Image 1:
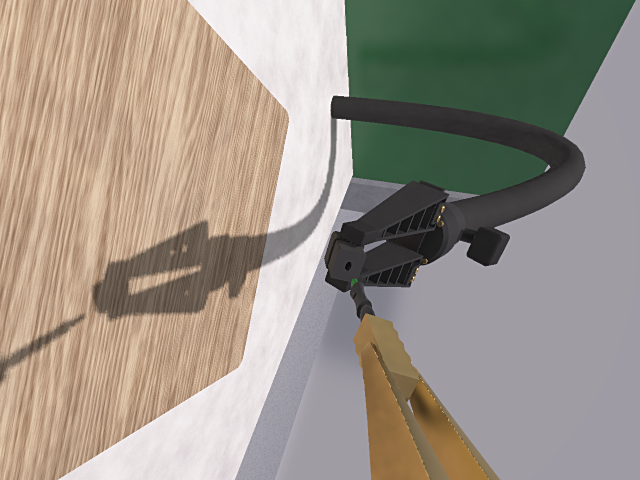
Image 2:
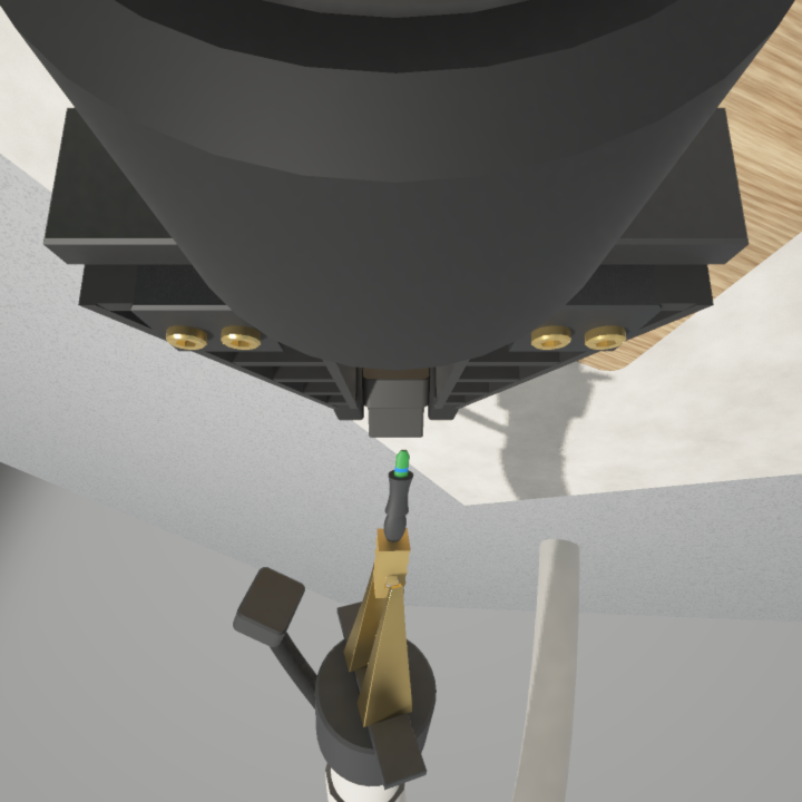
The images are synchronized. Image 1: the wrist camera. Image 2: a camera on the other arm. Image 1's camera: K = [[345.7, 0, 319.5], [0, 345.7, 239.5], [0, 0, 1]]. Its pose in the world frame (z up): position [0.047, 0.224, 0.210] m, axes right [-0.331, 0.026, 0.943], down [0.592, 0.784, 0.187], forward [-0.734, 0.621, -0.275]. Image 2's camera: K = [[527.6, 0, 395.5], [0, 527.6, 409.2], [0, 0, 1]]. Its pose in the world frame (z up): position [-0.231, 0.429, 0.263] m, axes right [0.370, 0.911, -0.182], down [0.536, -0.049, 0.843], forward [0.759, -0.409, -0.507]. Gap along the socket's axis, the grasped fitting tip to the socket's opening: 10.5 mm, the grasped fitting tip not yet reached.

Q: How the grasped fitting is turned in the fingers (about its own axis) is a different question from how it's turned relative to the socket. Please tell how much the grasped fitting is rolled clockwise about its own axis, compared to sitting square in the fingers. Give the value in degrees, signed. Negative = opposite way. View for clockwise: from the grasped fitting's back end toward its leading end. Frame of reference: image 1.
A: -13

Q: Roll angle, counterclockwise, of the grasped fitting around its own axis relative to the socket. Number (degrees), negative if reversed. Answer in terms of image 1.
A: -6

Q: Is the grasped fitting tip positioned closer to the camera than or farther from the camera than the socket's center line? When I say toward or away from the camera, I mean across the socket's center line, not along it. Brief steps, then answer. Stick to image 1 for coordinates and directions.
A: Image 1: leading end at (353, 280), socket at (348, 266)
Image 2: leading end at (403, 450), socket at (396, 423)
Let g be the gap along the axis, d the offset away from image 1's camera, and s the offset to the right in image 1
s ≈ 0.1 mm
In image 1 it looks 7.9 mm out along the axis: 0.47 g + 0.88 d = 7.9
In image 2 it looks 9.5 mm out along the axis: 0.8 g + 0.34 d + 0.5 s = 9.5
Solving: g = 10.3 mm, d = 3.5 mm
So: Farther

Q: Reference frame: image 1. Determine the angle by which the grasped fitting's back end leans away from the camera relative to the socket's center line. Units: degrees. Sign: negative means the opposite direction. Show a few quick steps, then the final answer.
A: If it were straight, the grasped fitting would be seen about 30° from end-on
It's seen about 26° from end-on
Its back end leans 30 - 26 = 4° closer to the camera, so its leading end points farther from the camera
So: -4
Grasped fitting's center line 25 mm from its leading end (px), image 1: (361, 302)
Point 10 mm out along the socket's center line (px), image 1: (351, 274)
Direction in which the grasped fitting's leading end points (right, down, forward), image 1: [-0.07, -0.30, 0.95]
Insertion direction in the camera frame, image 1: [-0.07, -0.38, 0.92]
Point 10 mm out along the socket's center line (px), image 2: (396, 445)
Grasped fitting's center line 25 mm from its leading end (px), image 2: (398, 499)
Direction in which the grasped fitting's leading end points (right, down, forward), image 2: [0.08, -0.80, -0.60]
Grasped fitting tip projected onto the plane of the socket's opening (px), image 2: (404, 426)
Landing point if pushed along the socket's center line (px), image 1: (350, 271)

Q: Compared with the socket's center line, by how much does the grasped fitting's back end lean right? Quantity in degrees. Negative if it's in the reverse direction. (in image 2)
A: -4

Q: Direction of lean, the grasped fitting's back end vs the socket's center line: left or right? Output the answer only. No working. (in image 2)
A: Left
